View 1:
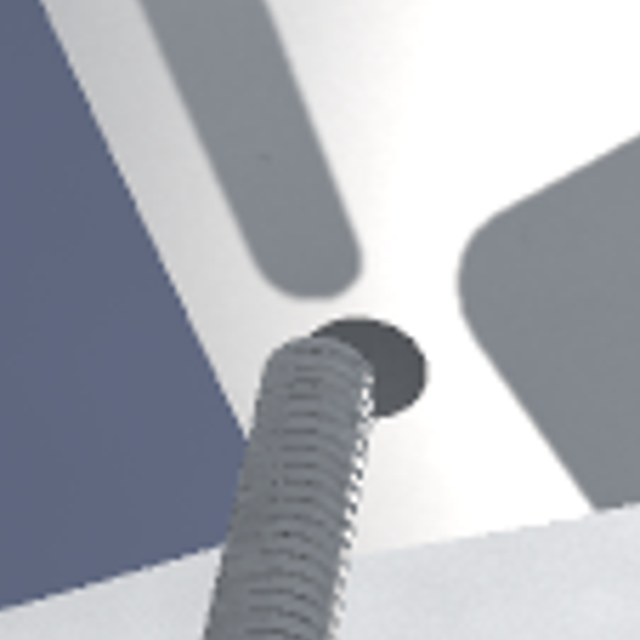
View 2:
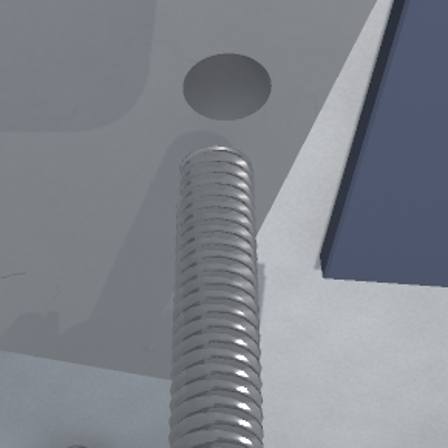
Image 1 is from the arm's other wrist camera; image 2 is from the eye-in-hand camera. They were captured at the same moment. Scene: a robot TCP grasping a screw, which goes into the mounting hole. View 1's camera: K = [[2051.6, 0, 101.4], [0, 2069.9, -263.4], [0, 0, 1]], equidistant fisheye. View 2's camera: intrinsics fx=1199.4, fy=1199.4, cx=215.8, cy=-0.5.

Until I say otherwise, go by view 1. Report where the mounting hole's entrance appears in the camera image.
(362, 369)

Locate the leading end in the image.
(319, 378)

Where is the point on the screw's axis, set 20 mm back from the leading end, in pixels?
(280, 584)

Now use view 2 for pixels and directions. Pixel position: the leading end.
(216, 170)

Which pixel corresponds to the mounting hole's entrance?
(227, 87)

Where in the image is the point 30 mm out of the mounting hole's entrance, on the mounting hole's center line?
(241, 315)

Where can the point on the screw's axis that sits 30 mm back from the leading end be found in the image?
(216, 419)

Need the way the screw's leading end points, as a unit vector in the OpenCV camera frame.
[0.00, -0.58, 0.82]

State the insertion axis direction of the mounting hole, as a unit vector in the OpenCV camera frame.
[-0.03, -0.60, 0.80]

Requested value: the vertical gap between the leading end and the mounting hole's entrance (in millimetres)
7.2 mm

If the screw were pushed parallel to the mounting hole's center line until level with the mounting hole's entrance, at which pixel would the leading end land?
(214, 123)

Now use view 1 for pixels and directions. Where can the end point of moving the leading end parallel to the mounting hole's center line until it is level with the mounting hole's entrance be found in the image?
(335, 314)

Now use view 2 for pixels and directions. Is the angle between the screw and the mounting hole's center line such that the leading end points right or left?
right

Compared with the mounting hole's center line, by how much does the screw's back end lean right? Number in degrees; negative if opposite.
-2

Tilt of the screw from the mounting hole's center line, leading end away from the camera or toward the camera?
away

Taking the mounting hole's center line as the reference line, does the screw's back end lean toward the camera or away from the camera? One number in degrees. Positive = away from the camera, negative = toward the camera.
-2

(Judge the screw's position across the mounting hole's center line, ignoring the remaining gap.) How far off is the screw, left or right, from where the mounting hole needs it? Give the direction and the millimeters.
1.6 mm left

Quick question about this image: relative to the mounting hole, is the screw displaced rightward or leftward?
It's displaced leftward.

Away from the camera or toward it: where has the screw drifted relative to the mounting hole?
Away from it

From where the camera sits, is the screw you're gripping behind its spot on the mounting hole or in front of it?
Behind

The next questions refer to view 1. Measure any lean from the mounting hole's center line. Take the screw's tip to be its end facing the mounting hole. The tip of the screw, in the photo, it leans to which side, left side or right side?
left

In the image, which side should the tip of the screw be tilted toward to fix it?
Right

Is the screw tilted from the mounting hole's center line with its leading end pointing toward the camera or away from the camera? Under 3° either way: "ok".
ok

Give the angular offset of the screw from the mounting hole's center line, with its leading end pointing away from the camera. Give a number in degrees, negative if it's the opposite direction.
0
